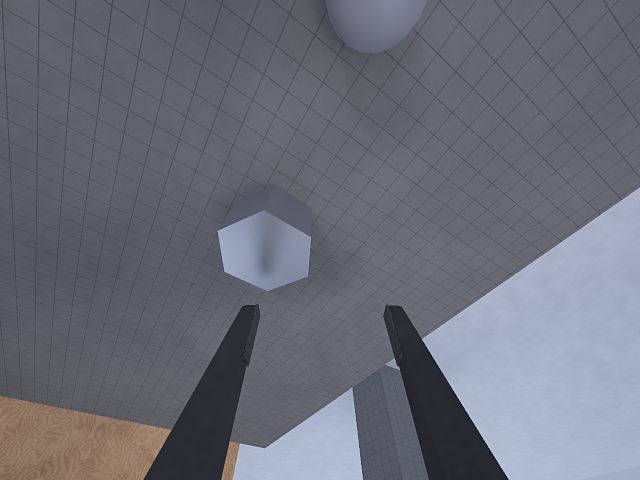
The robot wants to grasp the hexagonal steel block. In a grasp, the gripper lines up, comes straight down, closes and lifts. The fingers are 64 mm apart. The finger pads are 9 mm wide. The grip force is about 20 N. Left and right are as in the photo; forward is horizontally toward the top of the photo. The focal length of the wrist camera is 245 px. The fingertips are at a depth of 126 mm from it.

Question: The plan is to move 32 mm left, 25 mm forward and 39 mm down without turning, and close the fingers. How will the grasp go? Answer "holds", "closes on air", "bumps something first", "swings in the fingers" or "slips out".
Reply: holds

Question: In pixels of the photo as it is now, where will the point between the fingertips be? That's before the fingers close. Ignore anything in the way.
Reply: (266, 229)

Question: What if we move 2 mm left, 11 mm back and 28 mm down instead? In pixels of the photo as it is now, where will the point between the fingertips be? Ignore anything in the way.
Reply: (318, 286)

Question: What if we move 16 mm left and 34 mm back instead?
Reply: (295, 348)
